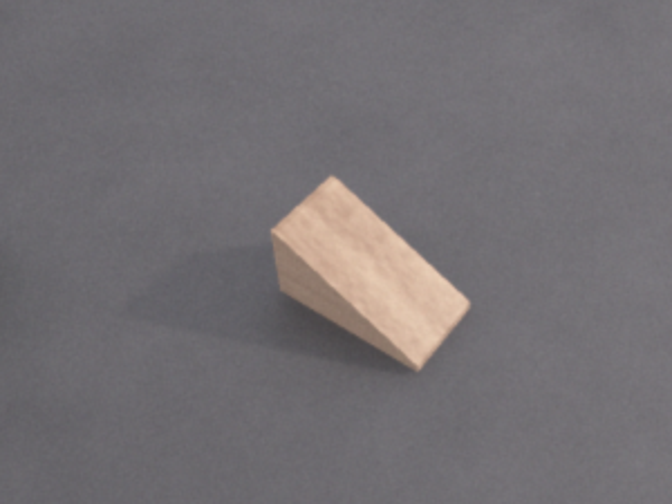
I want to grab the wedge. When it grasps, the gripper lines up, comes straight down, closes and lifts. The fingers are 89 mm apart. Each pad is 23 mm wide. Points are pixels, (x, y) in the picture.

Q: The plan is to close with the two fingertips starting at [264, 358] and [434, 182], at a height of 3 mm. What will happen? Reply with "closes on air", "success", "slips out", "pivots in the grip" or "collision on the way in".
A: success
